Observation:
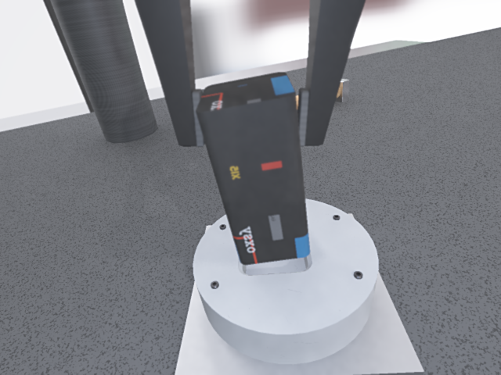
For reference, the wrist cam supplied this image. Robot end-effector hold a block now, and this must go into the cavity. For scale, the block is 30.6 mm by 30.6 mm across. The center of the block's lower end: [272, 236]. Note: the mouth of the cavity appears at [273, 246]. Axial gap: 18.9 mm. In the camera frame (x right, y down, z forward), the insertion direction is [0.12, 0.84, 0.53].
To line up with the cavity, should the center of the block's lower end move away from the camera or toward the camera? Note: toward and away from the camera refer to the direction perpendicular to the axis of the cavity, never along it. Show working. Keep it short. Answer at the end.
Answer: Bottom at [272, 236], cavity at [273, 246]
Gap along the axis ≈ 18.9 mm
Pushed straight in, it lands at [275, 264]
Its miss has a component of 18.1 px toward the camera
Scale that way ≈ 1.43 px/mm
Offset = 18.1 / 1.43 = 12.7 mm
So: away

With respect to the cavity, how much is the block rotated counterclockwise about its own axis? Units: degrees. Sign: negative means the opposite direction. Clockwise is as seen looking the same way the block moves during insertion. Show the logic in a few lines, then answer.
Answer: Across its bottom, its midline runs from [239, 240] to [305, 231]
Matched to the cavity, that would run from [239, 240] to [305, 232]
So it's rolled about 1° counterclockwise
So: 1

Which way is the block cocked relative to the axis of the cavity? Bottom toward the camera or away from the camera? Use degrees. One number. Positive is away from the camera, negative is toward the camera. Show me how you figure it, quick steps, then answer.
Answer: Bottom at [272, 236]
50 mm back along its center line: [253, 138]
If it were straight, that would be at [262, 135]
The difference has a component of 1.6 px toward the camera
At about 1.06 px/mm, that's 1.6 / 1.06 = 1.5 mm
Its back end leans asin(1.5 / 50) = 2° that way, so its bottom points away from the camera
So: 2

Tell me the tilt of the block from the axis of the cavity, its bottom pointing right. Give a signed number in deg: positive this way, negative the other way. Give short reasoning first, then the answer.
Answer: Bottom at [272, 236]
50 mm back along its center line: [253, 138]
If it were straight, that would be at [262, 135]
The difference has a component of 8.3 px left
At about 2.71 px/mm, that's 8.3 / 2.71 = 3.1 mm
Its back end leans asin(3.1 / 50) = 4° that way, so its bottom points right
So: 4

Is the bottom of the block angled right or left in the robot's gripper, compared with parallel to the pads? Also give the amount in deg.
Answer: right, 10°

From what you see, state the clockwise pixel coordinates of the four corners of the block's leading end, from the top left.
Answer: [240, 219], [300, 210], [311, 256], [239, 266]

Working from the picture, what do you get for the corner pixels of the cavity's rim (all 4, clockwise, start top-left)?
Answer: [243, 228], [300, 224], [309, 268], [241, 273]

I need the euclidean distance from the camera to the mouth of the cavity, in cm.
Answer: 16.0 cm

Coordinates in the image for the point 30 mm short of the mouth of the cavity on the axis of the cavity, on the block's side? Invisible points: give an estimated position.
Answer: [268, 200]

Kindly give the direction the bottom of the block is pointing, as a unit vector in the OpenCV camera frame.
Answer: [0.18, 0.81, 0.56]
